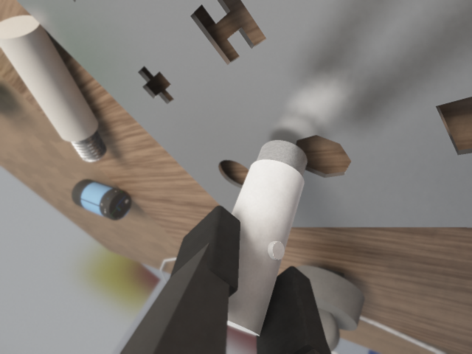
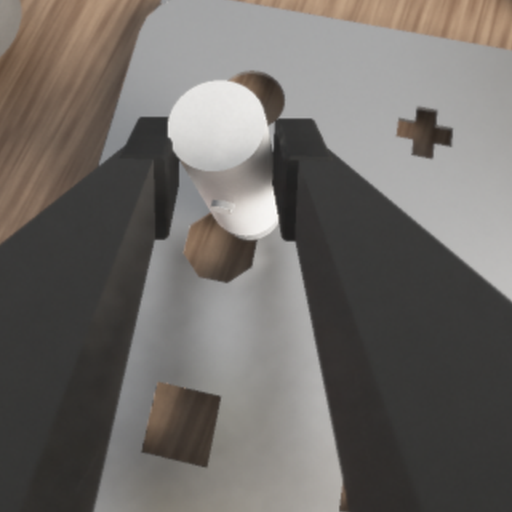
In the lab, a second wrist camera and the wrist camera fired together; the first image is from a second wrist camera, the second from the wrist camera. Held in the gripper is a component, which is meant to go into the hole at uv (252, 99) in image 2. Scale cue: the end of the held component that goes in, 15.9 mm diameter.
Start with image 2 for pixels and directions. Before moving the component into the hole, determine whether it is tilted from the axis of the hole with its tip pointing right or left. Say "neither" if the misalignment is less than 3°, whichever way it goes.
Right

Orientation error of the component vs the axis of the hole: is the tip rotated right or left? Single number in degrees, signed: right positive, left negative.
9

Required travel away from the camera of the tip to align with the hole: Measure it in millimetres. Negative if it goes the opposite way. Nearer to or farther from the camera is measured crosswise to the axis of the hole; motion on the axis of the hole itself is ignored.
32.6
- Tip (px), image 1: (284, 155)
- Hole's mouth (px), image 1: (236, 175)
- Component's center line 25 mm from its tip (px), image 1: (261, 220)
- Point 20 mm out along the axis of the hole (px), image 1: (213, 211)
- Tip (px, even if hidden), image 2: (251, 210)
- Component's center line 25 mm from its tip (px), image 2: (237, 178)
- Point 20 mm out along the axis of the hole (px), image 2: (256, 63)
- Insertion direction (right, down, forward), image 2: [0.00, 0.38, 0.92]
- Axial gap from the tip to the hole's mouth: 1.9 mm
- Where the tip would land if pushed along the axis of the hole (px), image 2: (250, 212)
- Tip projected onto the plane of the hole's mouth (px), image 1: (286, 151)

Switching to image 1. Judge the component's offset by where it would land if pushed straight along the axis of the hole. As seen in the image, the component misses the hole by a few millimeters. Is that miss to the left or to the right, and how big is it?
To the right, 11.3 mm

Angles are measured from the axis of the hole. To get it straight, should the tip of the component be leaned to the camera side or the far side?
Lean it 3° to the far side.

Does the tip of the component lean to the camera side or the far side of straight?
It leans to the camera side, by 3°.
